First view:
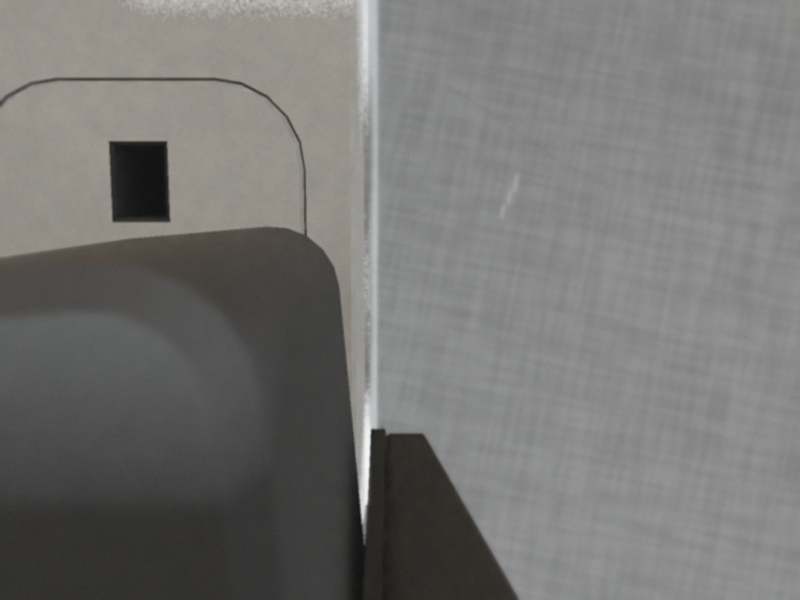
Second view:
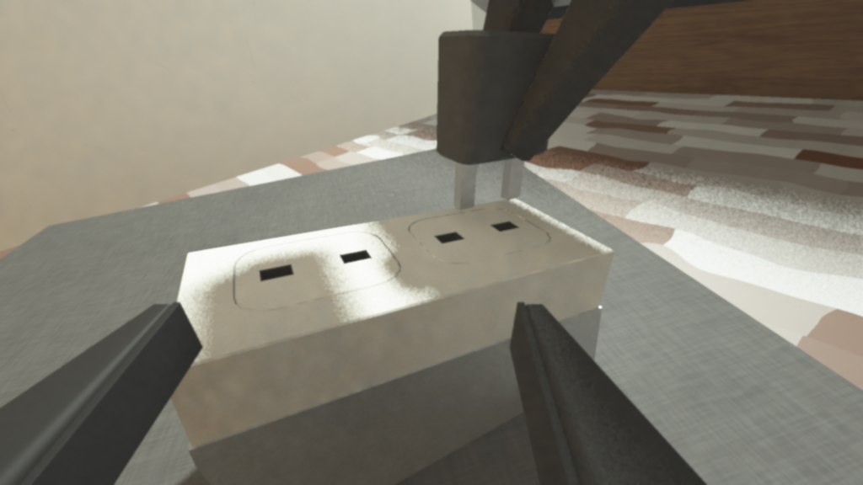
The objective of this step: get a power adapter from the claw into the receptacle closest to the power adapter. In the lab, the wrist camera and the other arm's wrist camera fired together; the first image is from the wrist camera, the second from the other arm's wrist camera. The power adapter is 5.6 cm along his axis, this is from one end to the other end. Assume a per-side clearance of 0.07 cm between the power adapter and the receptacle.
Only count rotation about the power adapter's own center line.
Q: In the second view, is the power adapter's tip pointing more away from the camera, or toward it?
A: Away
